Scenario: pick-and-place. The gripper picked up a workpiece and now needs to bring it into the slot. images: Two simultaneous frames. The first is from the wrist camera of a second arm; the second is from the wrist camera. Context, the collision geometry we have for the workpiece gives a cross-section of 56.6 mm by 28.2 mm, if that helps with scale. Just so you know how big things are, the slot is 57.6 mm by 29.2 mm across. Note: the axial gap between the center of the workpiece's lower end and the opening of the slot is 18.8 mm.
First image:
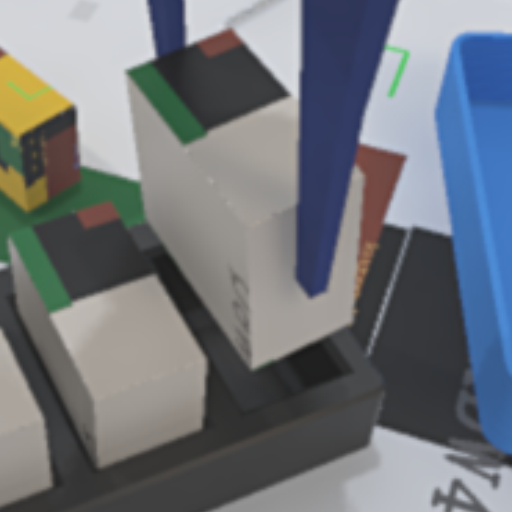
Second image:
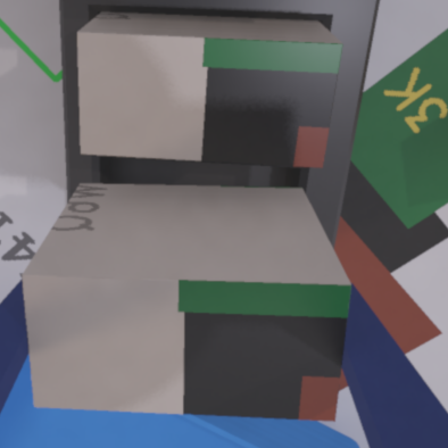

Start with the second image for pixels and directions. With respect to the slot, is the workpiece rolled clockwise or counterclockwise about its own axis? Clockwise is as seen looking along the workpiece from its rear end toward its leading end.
counterclockwise
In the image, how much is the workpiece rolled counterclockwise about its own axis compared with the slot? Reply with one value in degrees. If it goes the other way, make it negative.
2
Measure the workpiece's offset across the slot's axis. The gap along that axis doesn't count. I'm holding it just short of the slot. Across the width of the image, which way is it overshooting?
To the left.
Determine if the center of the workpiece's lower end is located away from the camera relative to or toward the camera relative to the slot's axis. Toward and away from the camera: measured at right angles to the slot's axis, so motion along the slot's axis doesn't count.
toward
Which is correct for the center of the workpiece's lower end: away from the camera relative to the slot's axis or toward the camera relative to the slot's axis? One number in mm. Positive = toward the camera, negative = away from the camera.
1.8
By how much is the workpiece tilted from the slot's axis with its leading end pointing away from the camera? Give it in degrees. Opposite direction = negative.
6
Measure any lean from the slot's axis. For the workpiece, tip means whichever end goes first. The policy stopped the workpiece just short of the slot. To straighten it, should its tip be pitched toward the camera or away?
Its tip should be pitched toward the camera.
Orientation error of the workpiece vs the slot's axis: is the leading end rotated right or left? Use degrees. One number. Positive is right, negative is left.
0
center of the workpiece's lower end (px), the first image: [244, 269]
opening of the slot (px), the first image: [243, 309]
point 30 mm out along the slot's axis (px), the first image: [251, 232]
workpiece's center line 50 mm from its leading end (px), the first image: [238, 125]
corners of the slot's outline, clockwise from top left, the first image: [149, 253], [242, 222], [344, 369], [244, 407]
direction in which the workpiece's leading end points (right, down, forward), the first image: [0.08, 0.60, 0.80]
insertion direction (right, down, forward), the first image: [-0.02, 0.63, 0.78]
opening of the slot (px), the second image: [196, 210]
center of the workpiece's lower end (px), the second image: [188, 236]
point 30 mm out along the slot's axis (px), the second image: [193, 265]
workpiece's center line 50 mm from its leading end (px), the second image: [182, 344]
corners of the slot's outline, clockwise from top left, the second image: [98, 158], [302, 170], [288, 260], [99, 247]
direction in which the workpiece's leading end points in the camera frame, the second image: [0.08, -0.33, 0.94]
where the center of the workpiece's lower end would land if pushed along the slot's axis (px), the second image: [190, 204]
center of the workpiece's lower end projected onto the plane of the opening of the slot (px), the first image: [240, 315]
